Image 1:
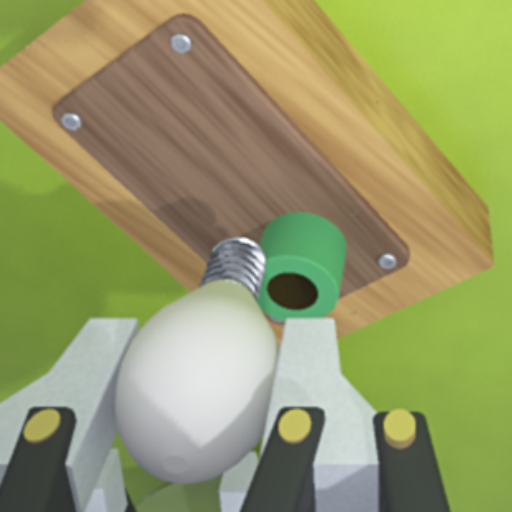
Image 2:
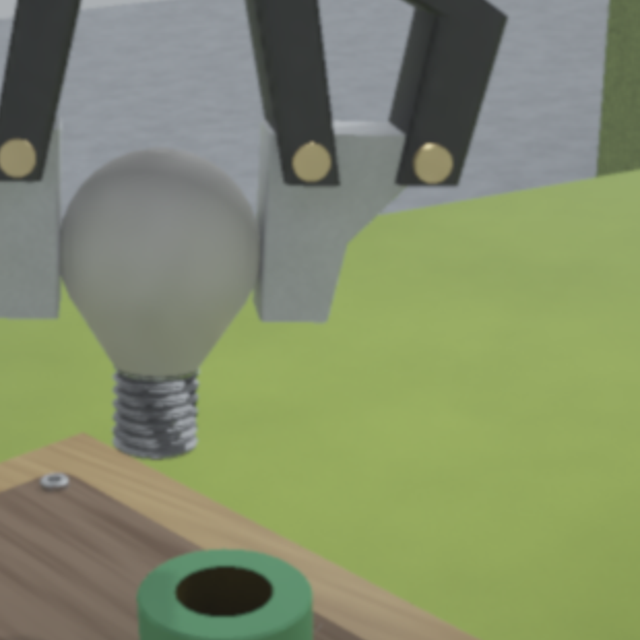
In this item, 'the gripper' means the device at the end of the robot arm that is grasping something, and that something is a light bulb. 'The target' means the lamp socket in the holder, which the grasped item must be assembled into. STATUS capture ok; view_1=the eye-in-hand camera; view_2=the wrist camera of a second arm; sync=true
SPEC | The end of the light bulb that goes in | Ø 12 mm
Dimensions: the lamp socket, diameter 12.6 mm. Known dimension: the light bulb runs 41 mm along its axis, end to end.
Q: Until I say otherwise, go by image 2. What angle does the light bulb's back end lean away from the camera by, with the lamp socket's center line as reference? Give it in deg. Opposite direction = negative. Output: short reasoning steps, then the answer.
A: If it were straight, the light bulb would be seen about 64° from end-on
It's seen about 69° from end-on
Its back end leans 69 - 64 = 5° farther from the camera, so its leading end points closer to the camera
Answer: 5
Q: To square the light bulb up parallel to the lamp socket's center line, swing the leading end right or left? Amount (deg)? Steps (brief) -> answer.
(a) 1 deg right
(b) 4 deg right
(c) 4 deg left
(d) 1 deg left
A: Leading end at (154,445)
30 mm back along its center line: (159,231)
If it were straight, that would be at (143,237)
The difference has a component of 16.5 px right
At about 7.66 px/mm, that's 16.5 / 7.66 = 2.2 mm
Its back end leans asin(2.2 / 30) = 4° that way, so its leading end points left
Answer: b
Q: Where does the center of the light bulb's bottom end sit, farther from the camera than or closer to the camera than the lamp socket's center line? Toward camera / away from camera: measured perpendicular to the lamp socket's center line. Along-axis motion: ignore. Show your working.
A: Image 2: leading end at (154,445), lamp socket at (224,590)
Image 1: leading end at (239,258), lamp socket at (292,291)
Let g be the gap along the axis, d the offset away from image 2's camera, and s the offset to the right in image 2
s ≈ -8.4 mm
In image 2 it looks 20.1 mm out along the axis: 0.85 g + 0.52 d + 0.01 s = 20.1
In image 1 it looks -3.7 mm out along the axis: 0.78 g - 0.61 d - 0.13 s = -3.7
Solving: g = 10.6 mm, d = 21.4 mm
Answer: Farther
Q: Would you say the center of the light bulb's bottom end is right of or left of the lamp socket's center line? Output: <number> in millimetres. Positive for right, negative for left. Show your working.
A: Leading end at (154,445), lamp socket at (224,590)
Gap along the axis ≈ 10.6 mm
Pushed straight in, it lands at (157,513)
Its miss has a component of 62.6 px left
Scale that way ≈ 7.47 px/mm
Offset = 62.6 / 7.47 = 8.4 mm
Answer: -8.4
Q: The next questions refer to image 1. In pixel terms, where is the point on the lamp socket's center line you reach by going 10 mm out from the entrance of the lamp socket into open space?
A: (282,329)
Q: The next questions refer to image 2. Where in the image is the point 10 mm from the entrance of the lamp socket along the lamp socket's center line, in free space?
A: (221,521)
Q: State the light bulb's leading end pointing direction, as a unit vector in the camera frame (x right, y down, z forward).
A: [-0.02, 0.95, 0.32]
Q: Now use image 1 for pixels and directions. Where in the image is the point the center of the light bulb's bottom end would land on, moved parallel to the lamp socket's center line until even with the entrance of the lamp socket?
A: (253,220)
